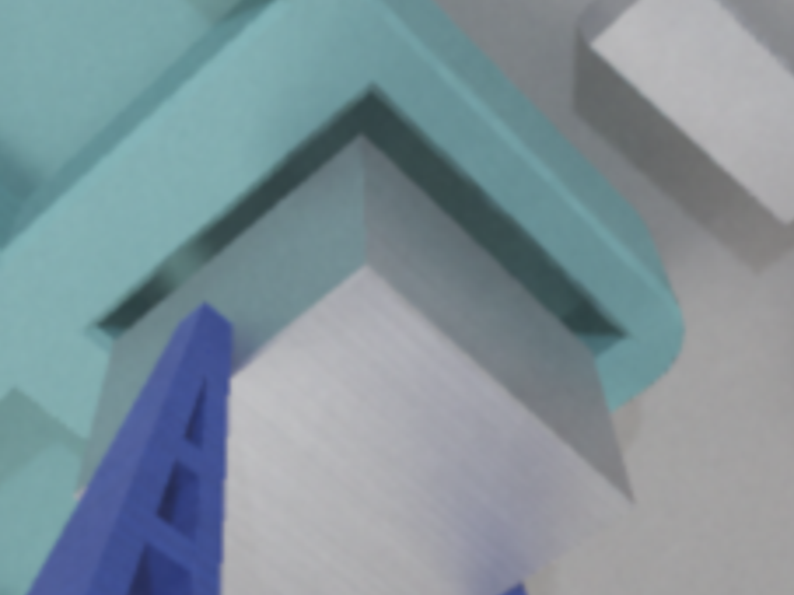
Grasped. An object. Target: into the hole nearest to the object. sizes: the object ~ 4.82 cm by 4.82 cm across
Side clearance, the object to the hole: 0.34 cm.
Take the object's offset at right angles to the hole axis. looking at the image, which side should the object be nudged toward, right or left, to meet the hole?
right
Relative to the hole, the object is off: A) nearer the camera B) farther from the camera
A
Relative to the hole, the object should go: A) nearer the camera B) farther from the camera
B
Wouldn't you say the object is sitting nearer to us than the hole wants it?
Yes
